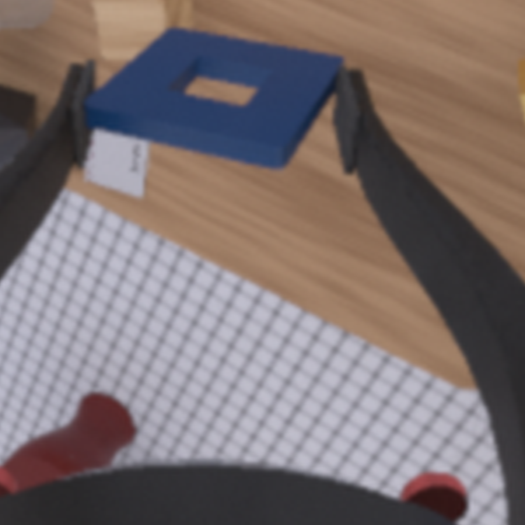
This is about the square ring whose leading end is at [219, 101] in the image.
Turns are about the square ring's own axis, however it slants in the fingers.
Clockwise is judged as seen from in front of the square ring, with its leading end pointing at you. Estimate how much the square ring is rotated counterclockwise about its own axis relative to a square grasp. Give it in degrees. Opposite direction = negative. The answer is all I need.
+22

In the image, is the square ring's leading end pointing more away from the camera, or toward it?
away

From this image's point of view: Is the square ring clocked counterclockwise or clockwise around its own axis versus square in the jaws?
clockwise
